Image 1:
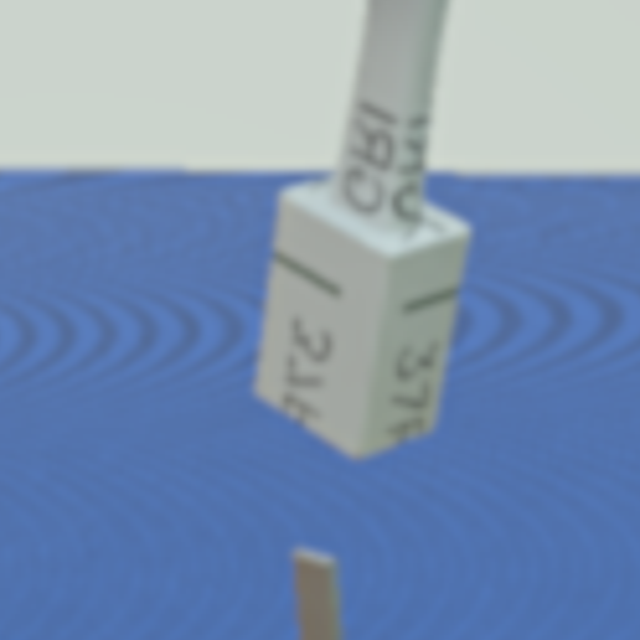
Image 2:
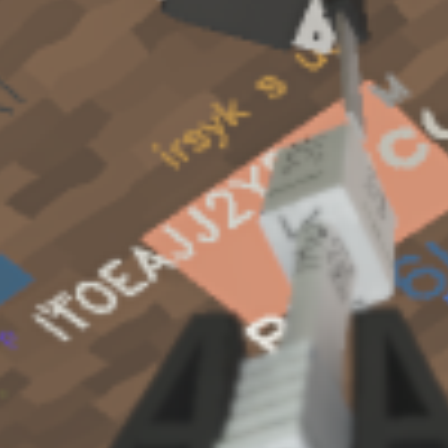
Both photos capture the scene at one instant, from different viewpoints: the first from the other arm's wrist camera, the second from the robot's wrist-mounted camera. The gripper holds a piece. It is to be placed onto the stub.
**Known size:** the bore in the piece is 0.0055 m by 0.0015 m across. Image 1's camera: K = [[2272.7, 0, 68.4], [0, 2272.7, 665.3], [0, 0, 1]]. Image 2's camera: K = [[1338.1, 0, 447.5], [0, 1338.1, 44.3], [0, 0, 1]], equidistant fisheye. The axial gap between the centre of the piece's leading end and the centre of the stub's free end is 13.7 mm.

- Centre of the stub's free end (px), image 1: (314, 556)
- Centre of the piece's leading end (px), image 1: (343, 412)
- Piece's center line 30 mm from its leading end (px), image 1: (393, 94)
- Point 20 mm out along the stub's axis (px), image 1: (298, 345)
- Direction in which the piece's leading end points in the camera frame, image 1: [-0.06, 0.80, 0.60]
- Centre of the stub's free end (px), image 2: (355, 127)
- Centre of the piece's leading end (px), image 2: (336, 185)
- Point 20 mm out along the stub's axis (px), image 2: (366, 231)
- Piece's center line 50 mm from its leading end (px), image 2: (304, 410)
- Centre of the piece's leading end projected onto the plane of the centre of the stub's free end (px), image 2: (331, 115)
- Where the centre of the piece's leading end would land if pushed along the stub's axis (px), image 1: (353, 556)
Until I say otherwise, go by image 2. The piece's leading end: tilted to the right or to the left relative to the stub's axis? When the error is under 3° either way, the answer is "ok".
Right
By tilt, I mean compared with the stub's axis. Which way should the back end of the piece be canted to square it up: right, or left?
It should be canted right.
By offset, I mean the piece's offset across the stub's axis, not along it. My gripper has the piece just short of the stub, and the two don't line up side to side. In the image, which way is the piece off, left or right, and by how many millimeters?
Left, 3 mm
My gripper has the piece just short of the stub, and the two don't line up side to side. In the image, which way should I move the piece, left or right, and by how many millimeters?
Right, 3 mm
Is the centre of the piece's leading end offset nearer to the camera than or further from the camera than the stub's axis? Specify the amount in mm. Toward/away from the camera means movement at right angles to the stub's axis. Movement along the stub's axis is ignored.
Nearer, 2 mm
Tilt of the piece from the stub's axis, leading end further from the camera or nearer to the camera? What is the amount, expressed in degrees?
Further, 18°
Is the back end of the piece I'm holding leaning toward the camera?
Yes.
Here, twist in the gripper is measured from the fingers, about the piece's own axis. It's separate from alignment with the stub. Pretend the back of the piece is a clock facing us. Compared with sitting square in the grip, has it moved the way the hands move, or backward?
It has moved backward, 20°.
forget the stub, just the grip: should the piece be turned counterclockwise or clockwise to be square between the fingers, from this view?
clockwise
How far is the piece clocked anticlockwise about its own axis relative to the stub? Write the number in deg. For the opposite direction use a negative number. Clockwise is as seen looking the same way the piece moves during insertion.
+2
